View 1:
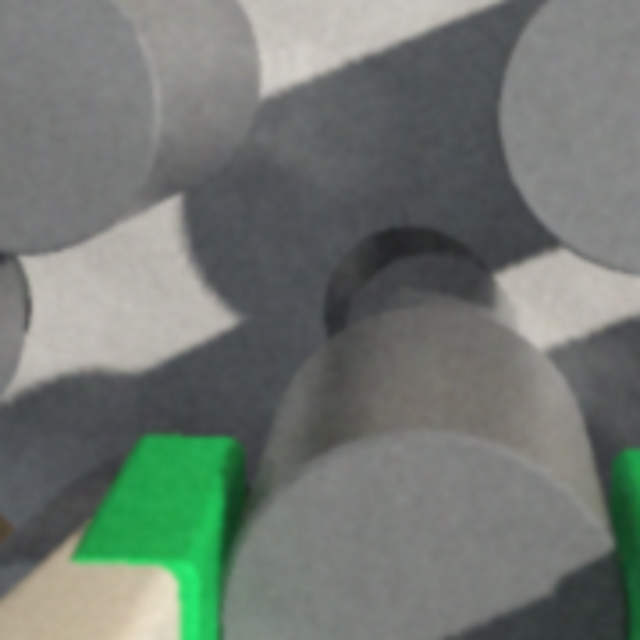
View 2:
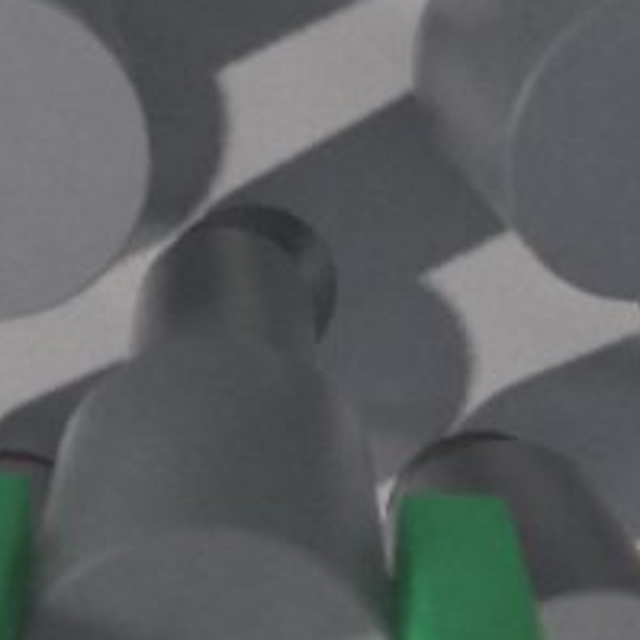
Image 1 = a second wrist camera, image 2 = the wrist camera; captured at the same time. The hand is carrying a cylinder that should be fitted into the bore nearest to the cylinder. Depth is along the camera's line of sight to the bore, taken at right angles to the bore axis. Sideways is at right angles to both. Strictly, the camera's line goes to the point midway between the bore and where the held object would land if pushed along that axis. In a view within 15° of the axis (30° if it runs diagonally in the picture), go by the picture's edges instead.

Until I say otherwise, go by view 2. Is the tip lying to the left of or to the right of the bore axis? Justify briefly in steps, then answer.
Tip at (223, 314), bore at (246, 294)
Gap along the axis ≈ 8.1 mm
Pushed straight in, it lands at (214, 289)
Its miss has a component of 28.1 px left
Scale that way ≈ 8.7 px/mm
Offset = 28.1 / 8.7 = 3.2 mm
So: Left
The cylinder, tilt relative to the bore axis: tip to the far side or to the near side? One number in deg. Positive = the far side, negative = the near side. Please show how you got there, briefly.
Tip at (223, 314)
50 mm back along its center line: (214, 520)
If it were straight, that would be at (300, 523)
The difference has a component of 31.6 px to the near side
At about 10.24 px/mm, that's 31.6 / 10.24 = 3.1 mm
Its tail end leans asin(3.1 / 50) = 4° that way, so its tip points to the far side
So: 4
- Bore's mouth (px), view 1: (411, 315)
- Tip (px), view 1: (432, 338)
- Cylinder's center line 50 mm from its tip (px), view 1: (427, 486)
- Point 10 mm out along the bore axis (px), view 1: (396, 335)
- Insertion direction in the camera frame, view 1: [0.16, -0.25, 0.96]
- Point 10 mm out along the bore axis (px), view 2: (259, 326)
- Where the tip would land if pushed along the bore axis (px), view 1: (442, 322)
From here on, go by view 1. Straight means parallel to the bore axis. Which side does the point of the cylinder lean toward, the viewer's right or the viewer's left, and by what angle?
The viewer's left, 8°
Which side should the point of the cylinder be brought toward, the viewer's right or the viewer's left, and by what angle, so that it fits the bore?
The viewer's right, 8°
